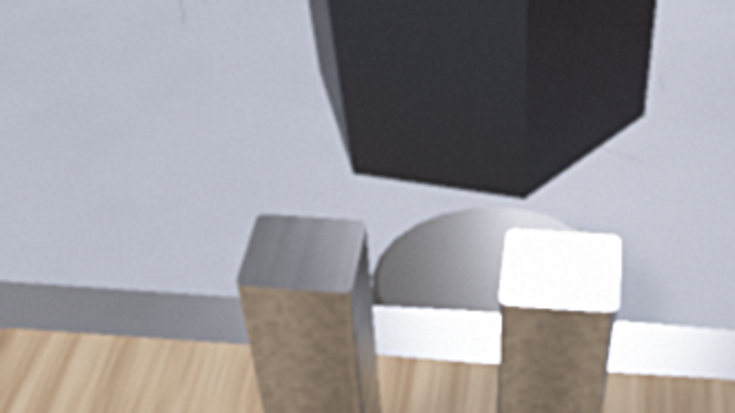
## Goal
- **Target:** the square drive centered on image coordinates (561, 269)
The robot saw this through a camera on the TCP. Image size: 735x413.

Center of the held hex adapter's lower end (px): (478, 96)
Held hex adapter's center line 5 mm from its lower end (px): (476, 42)
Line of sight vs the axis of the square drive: 52.4 degrees

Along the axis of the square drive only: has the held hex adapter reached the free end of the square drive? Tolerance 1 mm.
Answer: No
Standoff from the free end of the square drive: 23 mm

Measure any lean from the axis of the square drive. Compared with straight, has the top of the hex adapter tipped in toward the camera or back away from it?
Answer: It has tipped 3.2 degrees in toward the camera.

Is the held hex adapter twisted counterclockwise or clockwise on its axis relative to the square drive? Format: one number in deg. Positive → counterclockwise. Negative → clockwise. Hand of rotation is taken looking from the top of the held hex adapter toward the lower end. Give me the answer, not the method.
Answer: +19.9

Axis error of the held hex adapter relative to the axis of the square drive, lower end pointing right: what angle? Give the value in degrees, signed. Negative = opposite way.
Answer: +2.4

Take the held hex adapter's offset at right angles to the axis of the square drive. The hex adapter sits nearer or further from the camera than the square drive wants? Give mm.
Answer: Nearer, 6 mm.
